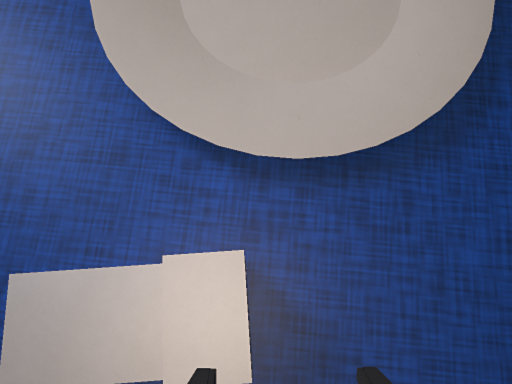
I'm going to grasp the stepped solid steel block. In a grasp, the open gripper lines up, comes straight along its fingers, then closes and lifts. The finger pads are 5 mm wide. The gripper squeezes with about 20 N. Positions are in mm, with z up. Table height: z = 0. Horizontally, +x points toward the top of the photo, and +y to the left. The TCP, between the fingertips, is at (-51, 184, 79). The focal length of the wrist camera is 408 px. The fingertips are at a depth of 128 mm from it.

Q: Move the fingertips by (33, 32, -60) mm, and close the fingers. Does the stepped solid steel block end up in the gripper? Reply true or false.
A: true
